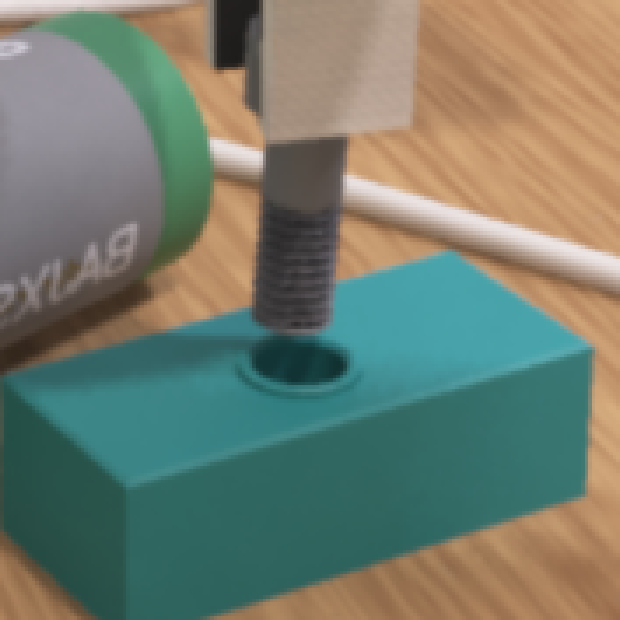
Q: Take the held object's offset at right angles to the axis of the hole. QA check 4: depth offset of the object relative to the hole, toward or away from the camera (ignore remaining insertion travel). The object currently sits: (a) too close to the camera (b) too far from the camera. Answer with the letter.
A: b
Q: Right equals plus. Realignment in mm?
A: 1.3 mm
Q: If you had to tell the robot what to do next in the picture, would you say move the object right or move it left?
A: I'd say move it right.
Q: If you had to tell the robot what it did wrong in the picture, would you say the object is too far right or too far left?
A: I'd say it's too far left.
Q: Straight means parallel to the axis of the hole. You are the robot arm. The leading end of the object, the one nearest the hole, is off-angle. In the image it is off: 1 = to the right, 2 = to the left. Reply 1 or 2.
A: 2
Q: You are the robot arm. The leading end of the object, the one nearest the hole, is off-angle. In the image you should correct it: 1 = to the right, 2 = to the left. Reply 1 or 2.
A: 1
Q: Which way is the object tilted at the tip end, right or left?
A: Left
